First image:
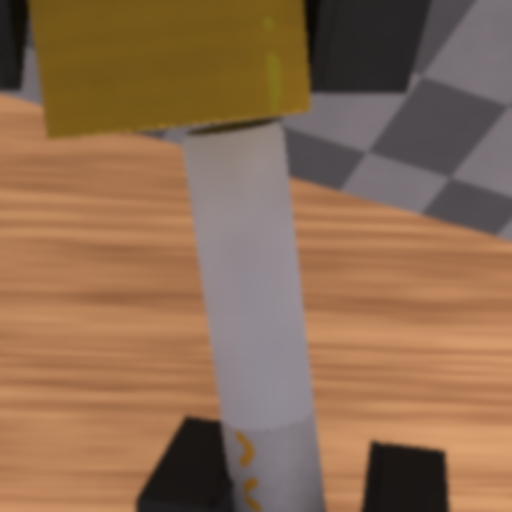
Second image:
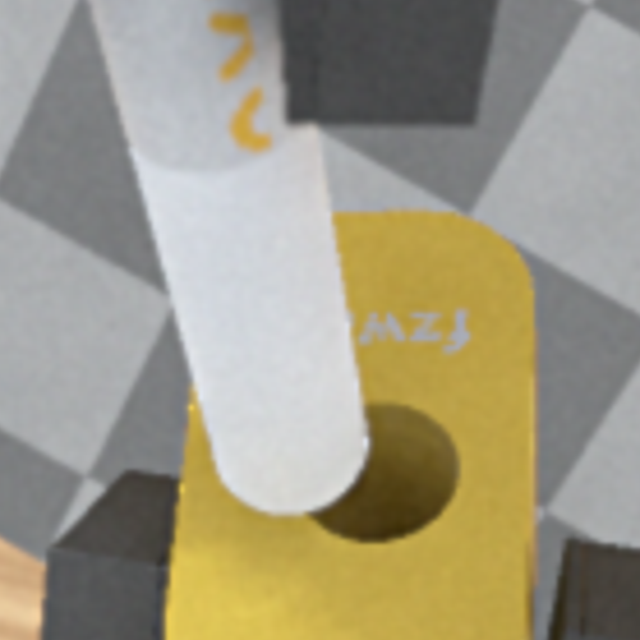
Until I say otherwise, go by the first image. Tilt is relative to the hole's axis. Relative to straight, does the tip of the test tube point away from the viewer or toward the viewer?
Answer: toward
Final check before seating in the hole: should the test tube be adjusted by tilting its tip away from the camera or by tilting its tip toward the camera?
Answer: It should be adjusted by tilting its tip 6° away from the camera.
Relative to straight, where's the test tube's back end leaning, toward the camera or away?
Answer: It's leaning away from the camera.
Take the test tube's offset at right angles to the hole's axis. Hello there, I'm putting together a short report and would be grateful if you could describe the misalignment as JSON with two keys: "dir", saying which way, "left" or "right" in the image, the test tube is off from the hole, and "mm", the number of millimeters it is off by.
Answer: {"dir": "right", "mm": 5.1}
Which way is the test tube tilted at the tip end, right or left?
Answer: Left
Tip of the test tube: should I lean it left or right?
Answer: Right.
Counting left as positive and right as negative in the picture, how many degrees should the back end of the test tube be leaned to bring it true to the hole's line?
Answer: 2°
